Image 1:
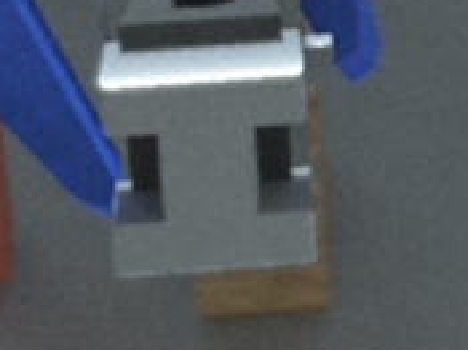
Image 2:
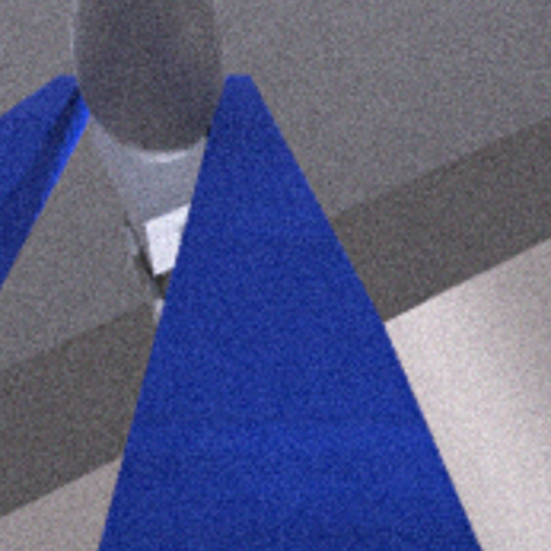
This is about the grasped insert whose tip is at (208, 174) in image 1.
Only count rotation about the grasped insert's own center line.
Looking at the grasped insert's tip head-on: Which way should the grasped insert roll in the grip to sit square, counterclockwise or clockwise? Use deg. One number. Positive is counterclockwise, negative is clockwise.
28.1
